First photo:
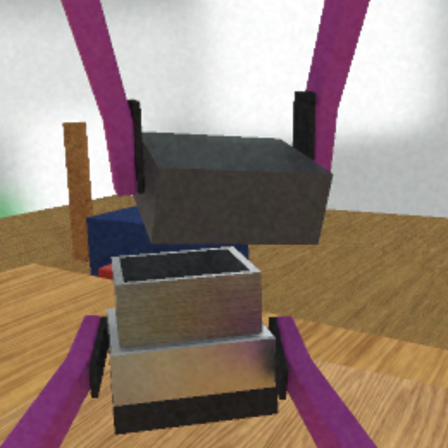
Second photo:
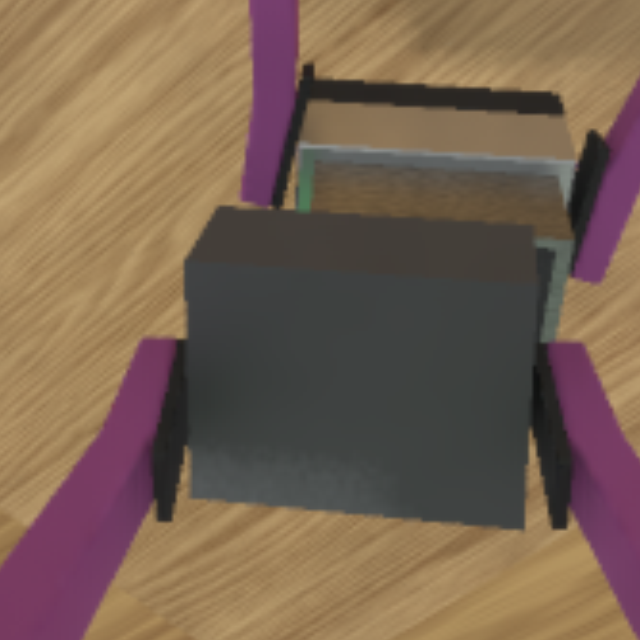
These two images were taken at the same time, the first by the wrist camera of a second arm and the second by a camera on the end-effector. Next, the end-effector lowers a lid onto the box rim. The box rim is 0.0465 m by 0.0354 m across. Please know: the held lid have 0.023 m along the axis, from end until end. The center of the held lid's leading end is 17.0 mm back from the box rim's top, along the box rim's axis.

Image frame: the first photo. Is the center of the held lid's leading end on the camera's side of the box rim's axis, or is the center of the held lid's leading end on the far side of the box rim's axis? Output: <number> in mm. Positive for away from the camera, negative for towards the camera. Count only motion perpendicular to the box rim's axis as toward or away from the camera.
-7
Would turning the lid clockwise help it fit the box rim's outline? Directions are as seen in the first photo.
Yes.
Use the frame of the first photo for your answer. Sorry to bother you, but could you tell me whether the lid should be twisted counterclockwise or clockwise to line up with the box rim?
Clockwise
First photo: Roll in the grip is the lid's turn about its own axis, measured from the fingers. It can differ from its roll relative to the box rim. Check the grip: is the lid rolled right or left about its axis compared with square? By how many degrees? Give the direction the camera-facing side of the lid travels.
Left, 0.8 deg
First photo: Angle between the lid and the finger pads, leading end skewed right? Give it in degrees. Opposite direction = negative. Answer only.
-6.4
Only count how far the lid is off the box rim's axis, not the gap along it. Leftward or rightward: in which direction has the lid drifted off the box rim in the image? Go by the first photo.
Rightward
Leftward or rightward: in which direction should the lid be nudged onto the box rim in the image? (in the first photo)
Leftward
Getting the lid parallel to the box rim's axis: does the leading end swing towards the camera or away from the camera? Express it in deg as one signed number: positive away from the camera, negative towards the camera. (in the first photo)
-11.1
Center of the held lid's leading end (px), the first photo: [218, 217]
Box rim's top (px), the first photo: [180, 263]
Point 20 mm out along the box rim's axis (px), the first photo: [177, 206]
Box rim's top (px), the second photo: [432, 310]
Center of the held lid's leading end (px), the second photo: [371, 326]
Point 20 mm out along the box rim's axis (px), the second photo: [437, 387]
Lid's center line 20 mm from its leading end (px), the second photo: [357, 388]
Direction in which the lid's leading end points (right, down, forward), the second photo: [0.15, -0.25, 0.95]
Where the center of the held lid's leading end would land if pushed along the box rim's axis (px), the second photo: [371, 264]
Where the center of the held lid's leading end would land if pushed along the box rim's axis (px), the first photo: [220, 268]
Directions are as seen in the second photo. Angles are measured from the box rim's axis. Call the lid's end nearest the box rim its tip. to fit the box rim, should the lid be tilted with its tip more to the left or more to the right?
left
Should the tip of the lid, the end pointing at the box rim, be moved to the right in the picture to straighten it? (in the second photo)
No
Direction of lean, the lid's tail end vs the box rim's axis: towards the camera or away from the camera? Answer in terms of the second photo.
Towards
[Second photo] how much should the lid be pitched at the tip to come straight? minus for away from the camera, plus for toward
+13.2°
